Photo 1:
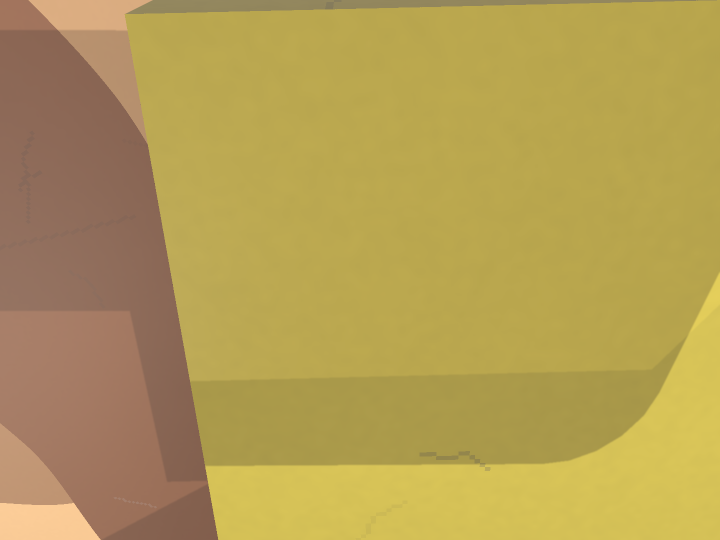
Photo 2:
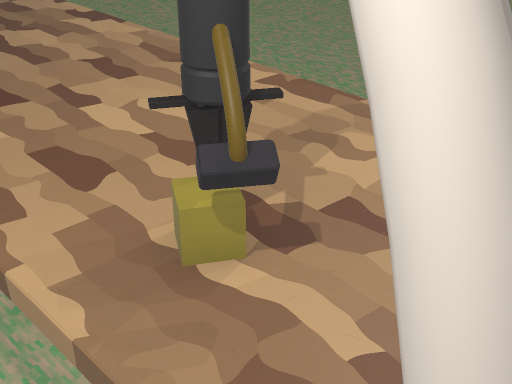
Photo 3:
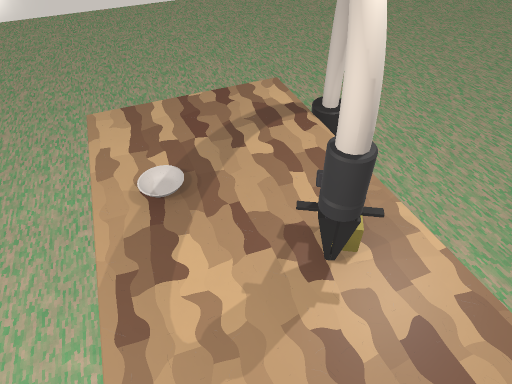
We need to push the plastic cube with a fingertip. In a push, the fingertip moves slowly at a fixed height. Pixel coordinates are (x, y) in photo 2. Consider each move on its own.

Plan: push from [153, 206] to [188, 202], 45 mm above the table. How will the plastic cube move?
It slides along with almost no turn.

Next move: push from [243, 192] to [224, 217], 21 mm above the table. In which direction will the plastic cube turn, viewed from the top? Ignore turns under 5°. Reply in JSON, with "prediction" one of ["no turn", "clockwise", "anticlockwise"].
{"prediction": "clockwise"}

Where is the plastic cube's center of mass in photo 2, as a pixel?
[208, 218]
